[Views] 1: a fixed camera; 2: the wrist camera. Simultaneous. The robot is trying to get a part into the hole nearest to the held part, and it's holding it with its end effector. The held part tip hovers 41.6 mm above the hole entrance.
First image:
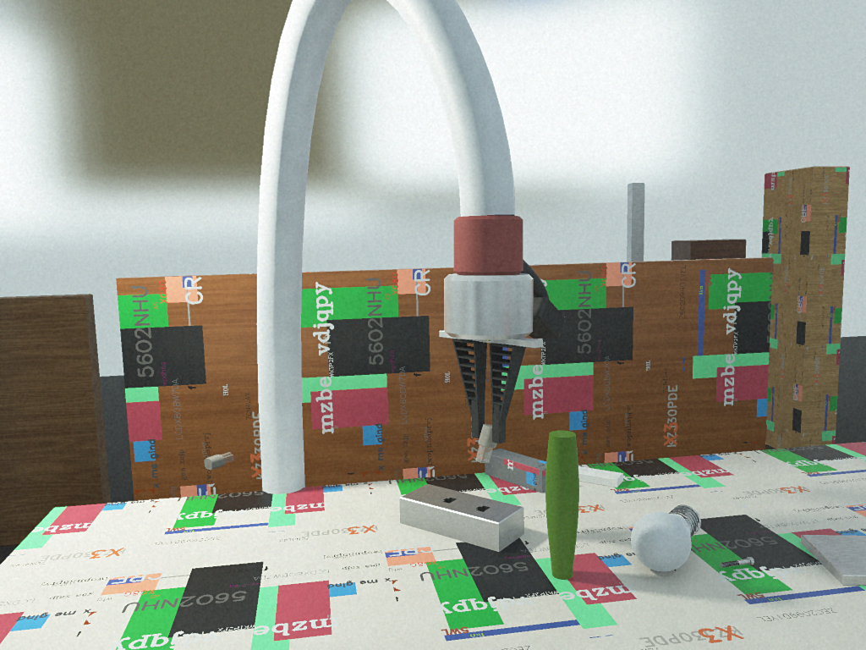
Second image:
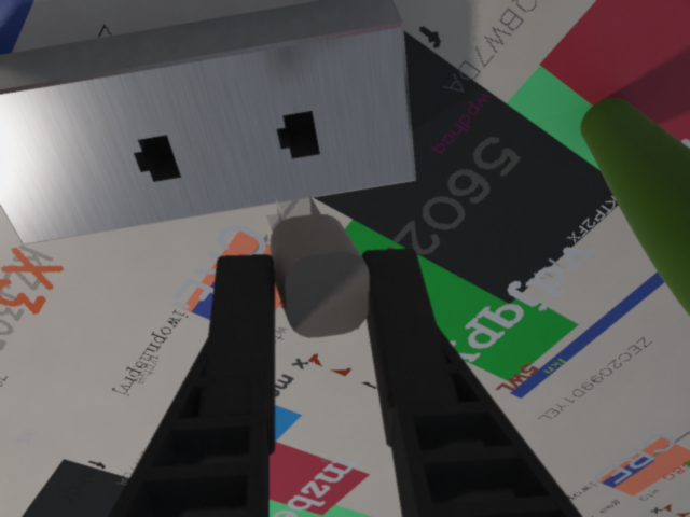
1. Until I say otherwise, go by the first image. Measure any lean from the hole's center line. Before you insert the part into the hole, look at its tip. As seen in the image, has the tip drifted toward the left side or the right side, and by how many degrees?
The left side, 16 degrees

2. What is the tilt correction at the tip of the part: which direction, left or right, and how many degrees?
Right, 16°

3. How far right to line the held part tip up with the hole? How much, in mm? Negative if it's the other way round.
0.4

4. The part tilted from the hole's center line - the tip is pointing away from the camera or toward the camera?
Toward

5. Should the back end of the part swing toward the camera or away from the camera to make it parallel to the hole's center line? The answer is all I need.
Toward

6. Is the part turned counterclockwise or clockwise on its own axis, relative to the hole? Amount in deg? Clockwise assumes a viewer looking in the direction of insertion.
Clockwise, 9°

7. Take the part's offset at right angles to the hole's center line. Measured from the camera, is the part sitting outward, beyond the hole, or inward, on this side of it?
Outward
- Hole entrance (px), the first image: [483, 508]
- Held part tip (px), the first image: [482, 461]
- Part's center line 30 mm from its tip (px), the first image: [491, 429]
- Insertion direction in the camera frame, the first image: [0.02, 0.99, 0.13]
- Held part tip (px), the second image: [294, 224]
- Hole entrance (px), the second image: [301, 135]
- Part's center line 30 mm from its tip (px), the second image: [325, 288]
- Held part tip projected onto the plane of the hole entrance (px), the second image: [290, 126]
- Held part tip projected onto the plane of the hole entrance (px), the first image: [482, 507]

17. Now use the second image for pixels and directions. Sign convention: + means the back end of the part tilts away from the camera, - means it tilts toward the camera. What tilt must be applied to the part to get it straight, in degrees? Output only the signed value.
+15

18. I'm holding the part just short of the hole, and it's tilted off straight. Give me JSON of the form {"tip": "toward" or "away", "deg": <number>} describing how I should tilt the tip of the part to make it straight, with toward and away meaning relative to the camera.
{"tip": "toward", "deg": 15}
